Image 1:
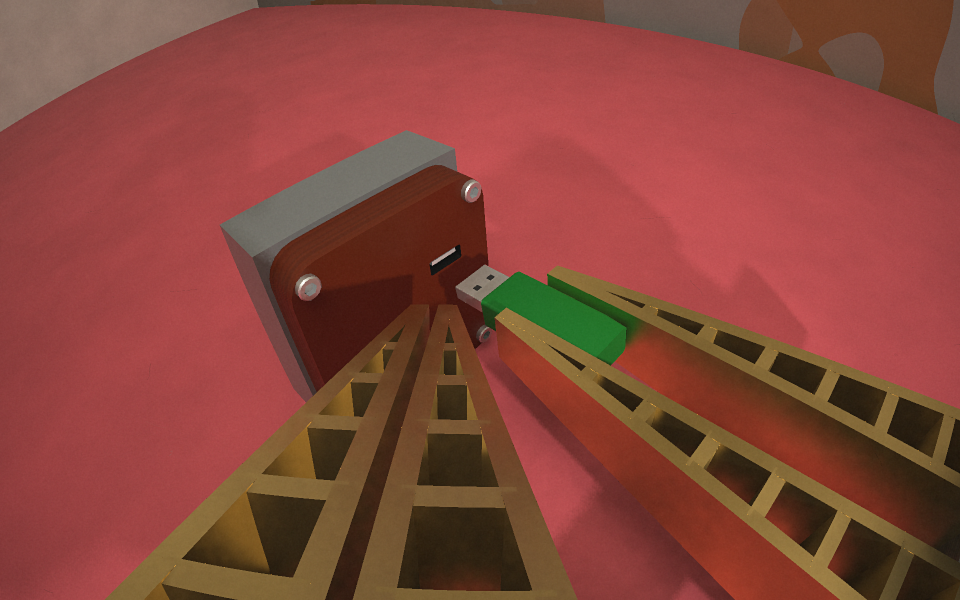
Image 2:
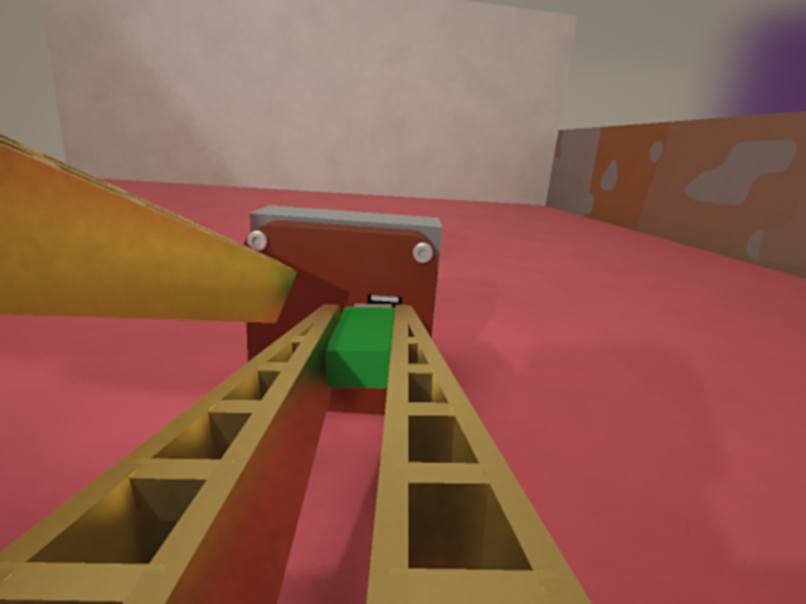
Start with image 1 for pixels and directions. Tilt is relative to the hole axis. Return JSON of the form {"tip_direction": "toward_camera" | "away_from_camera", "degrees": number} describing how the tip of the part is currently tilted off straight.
{"tip_direction": "away_from_camera", "degrees": 3}

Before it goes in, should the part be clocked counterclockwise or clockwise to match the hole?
clockwise

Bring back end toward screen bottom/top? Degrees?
Toward screen bottom, 2°

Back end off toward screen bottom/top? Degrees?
Toward screen top, 2°

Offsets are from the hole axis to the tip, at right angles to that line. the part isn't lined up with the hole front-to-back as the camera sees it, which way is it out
forward, toward the camera

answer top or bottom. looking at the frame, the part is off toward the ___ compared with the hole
bottom

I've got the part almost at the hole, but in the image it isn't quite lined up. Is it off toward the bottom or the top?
bottom

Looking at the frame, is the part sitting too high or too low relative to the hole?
Too low
